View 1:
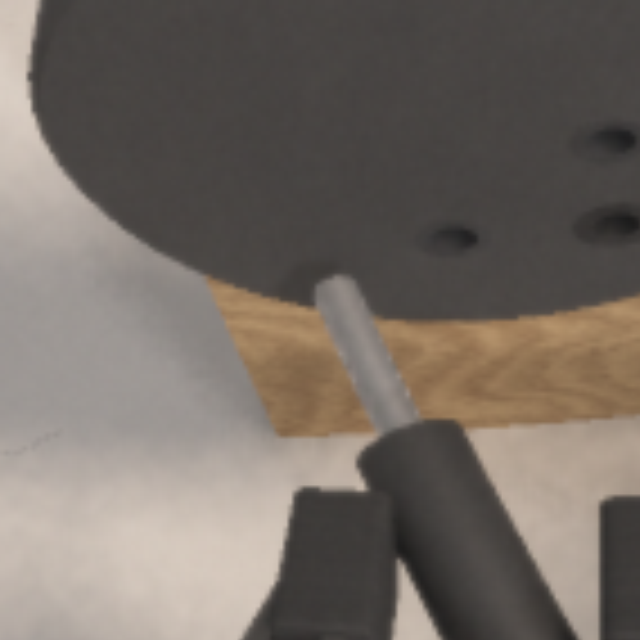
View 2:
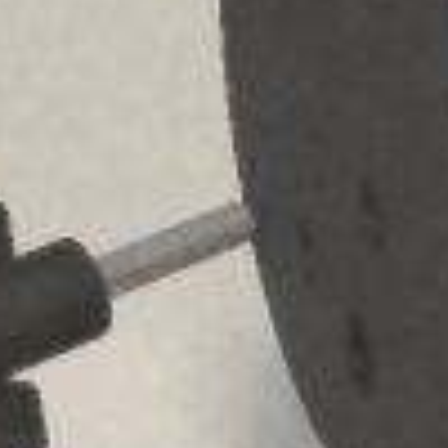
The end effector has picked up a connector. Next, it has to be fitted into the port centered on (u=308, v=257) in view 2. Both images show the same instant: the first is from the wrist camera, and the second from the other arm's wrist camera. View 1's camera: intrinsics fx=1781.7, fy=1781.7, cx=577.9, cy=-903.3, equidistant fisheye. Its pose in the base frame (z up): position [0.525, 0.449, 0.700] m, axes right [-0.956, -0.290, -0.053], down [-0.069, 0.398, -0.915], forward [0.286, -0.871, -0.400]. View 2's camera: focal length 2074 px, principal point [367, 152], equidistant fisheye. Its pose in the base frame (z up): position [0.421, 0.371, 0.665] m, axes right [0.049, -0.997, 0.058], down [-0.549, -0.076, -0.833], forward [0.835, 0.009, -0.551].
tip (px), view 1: [331, 284]
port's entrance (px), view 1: [453, 238]
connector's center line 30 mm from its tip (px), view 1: [468, 564]
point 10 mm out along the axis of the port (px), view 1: [457, 335]
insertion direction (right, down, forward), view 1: [-0.08, -0.40, 0.91]
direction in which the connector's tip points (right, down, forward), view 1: [-0.43, -0.34, 0.83]
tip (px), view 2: [246, 219]
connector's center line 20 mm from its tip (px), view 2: [63, 295]
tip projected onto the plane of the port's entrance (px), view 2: [271, 215]
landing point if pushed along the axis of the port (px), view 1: [331, 262]

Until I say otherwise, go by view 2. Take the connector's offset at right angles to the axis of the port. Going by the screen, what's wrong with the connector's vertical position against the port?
It's high

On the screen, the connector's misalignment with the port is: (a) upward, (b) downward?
(a) upward

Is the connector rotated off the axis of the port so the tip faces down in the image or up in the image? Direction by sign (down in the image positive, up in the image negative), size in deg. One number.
-12.5

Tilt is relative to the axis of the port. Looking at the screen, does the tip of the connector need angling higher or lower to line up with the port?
Lower

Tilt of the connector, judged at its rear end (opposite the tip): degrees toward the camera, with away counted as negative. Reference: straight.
16.7°

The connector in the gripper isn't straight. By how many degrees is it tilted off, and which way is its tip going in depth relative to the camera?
16.7°, tip away from the camera

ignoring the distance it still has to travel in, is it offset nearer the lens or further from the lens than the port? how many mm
further from the lens, 11 mm

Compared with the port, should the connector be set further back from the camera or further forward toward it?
Further forward
